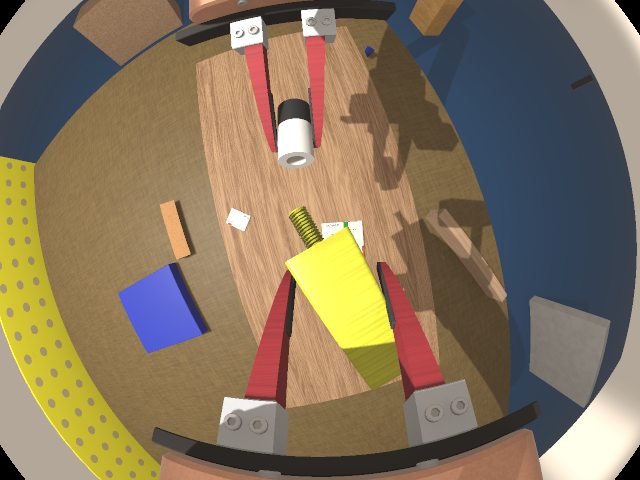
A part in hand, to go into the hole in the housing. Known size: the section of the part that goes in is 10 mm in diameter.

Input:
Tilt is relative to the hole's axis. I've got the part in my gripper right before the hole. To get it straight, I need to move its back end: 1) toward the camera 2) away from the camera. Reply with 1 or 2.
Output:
2

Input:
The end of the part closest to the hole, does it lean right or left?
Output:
It leans left.

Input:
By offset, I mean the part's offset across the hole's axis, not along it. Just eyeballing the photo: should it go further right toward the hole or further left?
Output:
It should go further right.

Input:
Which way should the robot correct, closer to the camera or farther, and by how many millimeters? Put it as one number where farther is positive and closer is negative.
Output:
+5.2 mm
